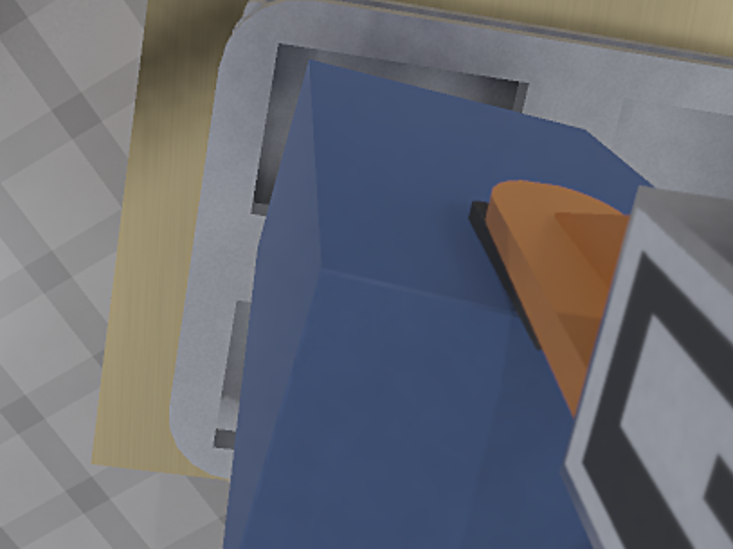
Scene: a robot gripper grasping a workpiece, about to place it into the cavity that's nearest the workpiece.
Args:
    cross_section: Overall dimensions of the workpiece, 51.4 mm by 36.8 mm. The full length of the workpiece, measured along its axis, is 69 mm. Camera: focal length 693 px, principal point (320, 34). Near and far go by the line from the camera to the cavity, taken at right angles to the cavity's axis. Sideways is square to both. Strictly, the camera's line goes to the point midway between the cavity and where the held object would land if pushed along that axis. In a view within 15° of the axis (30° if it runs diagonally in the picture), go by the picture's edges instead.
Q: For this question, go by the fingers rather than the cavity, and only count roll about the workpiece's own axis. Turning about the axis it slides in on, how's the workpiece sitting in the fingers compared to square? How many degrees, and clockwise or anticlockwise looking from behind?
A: 5 degrees clockwise
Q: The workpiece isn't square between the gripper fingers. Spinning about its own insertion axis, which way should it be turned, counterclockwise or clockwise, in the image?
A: counterclockwise
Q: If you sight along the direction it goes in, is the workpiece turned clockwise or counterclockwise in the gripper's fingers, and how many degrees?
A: Clockwise, 5 degrees
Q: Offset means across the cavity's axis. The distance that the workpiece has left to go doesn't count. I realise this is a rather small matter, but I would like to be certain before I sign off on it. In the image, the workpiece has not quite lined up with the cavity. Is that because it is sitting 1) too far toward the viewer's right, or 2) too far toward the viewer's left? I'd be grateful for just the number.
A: 1
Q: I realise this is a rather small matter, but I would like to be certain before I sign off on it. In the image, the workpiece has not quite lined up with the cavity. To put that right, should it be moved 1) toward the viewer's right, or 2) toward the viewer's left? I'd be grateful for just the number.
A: 2
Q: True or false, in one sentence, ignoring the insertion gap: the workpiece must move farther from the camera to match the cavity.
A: False, it must not move farther from the camera.
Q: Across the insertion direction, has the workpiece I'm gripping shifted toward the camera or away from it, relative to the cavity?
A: It has shifted away from the camera.
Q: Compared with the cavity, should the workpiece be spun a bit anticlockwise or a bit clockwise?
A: anticlockwise
